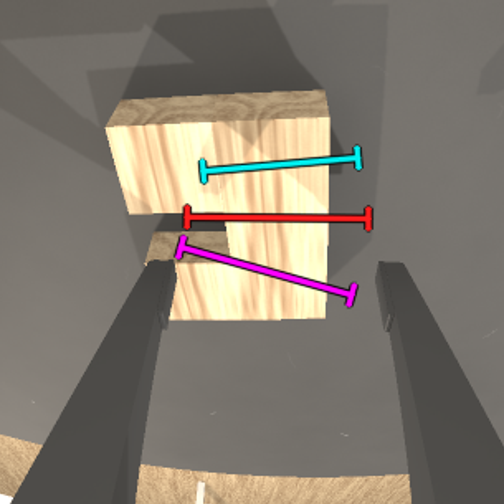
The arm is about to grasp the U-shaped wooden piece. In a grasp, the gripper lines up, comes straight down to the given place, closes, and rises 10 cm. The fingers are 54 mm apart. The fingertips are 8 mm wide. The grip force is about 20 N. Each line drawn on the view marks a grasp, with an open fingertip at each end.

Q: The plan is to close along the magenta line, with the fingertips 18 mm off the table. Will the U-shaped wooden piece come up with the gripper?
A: No
